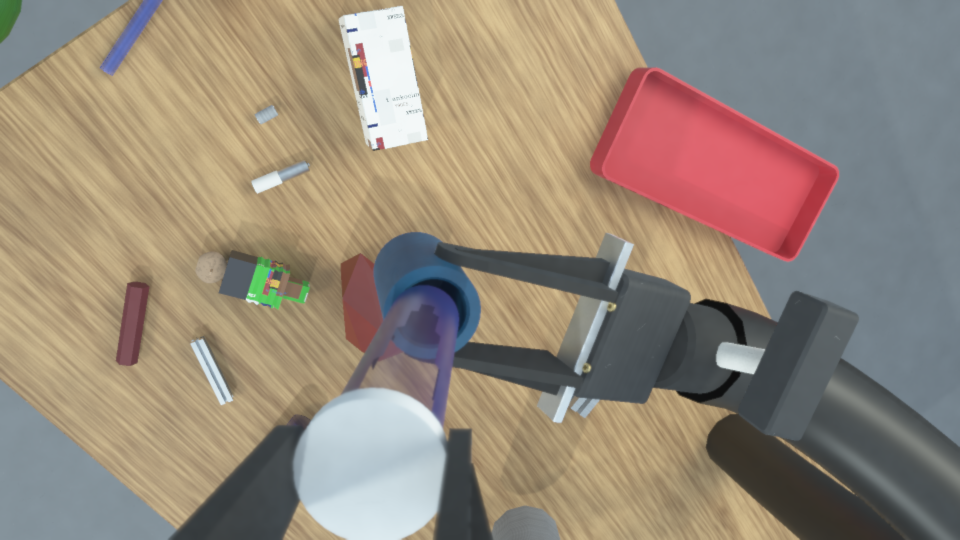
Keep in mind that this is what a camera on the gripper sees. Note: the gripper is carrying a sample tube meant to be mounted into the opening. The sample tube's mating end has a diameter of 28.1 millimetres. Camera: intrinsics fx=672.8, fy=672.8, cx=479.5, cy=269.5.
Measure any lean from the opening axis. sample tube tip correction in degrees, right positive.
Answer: -10
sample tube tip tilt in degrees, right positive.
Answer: 10
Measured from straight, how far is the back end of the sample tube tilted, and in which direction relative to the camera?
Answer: 10°, toward the camera
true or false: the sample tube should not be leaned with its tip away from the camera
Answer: true
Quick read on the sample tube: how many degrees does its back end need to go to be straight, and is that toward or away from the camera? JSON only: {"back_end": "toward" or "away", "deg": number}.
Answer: {"back_end": "away", "deg": 10}
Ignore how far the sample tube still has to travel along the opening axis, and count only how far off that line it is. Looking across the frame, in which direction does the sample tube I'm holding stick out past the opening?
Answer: To the left.
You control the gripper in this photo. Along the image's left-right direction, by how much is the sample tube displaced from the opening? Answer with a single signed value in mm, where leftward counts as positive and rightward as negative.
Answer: +4.0 mm
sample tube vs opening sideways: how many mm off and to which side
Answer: 4.0 mm, left
